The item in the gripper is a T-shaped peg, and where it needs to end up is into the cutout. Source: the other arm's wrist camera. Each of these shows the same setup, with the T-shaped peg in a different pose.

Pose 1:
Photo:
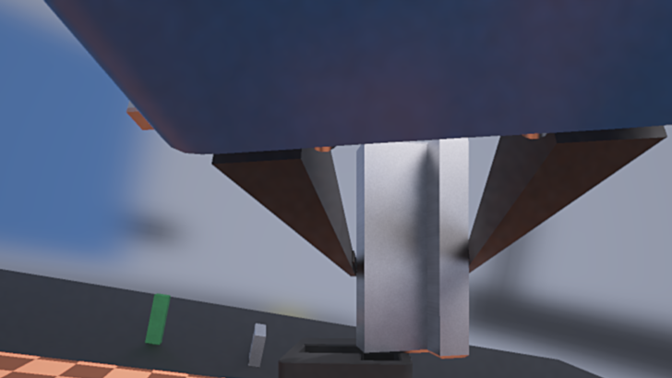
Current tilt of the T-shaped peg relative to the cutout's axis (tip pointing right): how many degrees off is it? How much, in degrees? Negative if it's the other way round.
0
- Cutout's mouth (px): [348, 348]
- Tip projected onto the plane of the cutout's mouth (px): [404, 350]
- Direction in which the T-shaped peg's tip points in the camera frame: [0.00, 1.00, -0.01]

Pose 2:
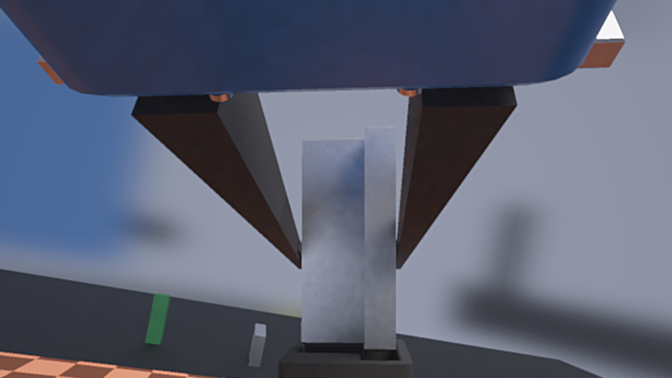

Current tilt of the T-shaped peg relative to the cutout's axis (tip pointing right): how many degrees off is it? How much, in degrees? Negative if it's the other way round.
0
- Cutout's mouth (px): [348, 348]
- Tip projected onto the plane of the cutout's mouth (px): [348, 348]
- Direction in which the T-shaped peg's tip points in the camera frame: [0.00, 1.00, -0.01]

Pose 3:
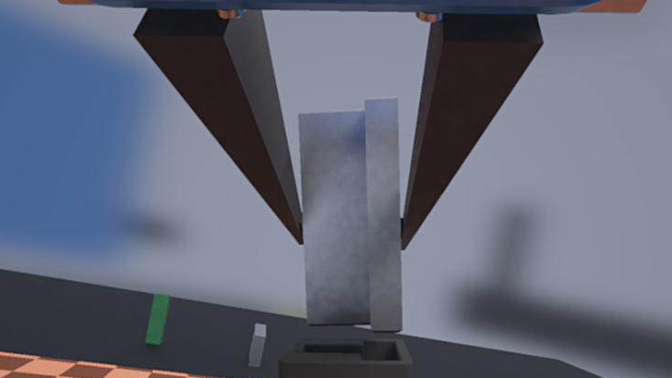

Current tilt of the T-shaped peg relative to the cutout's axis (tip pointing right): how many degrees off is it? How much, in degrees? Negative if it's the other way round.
2
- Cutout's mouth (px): [348, 348]
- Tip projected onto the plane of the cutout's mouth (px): [354, 349]
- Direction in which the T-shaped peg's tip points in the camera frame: [0.03, 1.00, 0.09]

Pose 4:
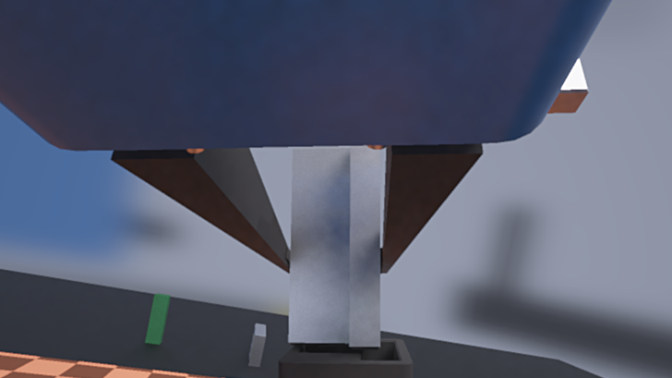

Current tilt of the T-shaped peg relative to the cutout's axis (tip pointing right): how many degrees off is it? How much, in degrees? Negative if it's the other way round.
0
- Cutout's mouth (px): [348, 348]
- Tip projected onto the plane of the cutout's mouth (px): [335, 347]
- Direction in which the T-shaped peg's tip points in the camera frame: [0.00, 1.00, -0.10]

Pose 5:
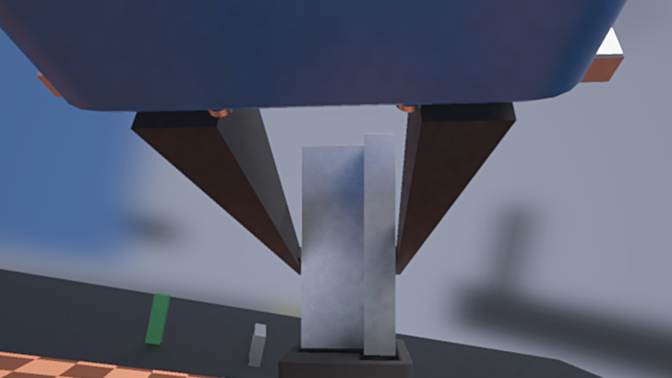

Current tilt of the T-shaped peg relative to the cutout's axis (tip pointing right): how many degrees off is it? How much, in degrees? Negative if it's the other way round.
0
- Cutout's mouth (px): [348, 348]
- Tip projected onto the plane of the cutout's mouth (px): [348, 348]
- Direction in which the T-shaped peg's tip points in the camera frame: [0.00, 1.00, -0.02]

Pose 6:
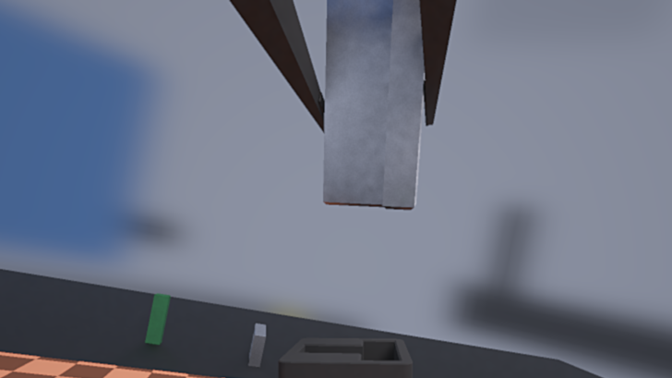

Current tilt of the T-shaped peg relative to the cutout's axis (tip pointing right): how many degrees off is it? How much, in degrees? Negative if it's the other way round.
-2
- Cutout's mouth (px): [348, 348]
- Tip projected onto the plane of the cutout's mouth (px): [370, 349]
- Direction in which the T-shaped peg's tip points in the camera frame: [-0.04, 0.98, 0.21]

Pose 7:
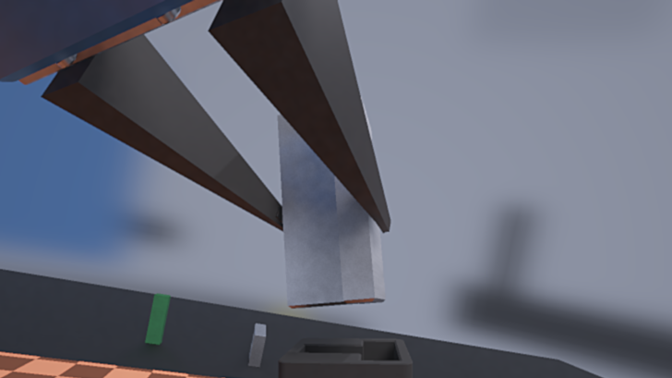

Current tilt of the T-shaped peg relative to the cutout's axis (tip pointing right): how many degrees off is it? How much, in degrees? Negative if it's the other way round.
4
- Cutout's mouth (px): [348, 348]
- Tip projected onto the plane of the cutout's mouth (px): [336, 349]
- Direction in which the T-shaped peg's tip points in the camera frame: [0.07, 0.99, -0.12]

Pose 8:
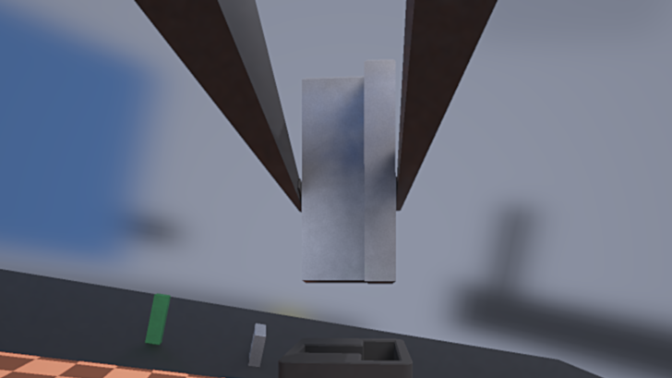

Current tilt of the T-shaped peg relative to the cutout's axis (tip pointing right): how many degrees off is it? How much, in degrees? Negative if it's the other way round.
0
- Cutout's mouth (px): [348, 348]
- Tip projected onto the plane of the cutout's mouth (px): [349, 348]
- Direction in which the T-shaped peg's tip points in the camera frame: [0.00, 1.00, -0.01]
